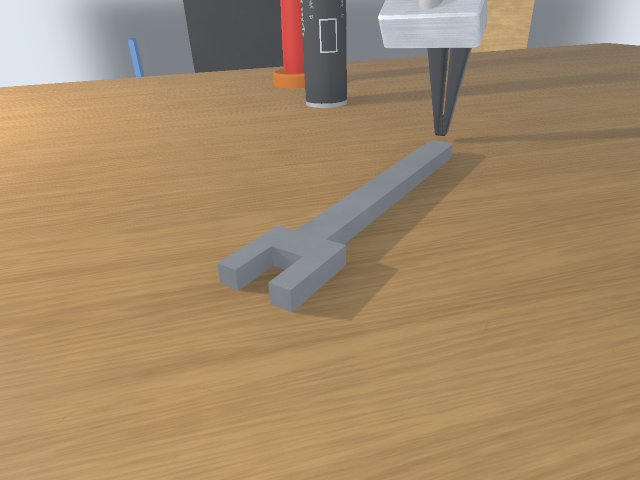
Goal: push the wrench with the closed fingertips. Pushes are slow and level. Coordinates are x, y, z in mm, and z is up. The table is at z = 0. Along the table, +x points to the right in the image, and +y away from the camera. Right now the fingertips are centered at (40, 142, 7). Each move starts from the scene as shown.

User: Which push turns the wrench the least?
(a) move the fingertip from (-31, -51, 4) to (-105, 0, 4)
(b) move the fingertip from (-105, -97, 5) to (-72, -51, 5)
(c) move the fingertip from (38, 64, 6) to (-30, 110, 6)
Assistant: (b)

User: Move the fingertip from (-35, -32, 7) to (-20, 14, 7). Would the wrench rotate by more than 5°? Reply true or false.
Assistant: false

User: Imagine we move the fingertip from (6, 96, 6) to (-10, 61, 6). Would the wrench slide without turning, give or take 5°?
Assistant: Yes
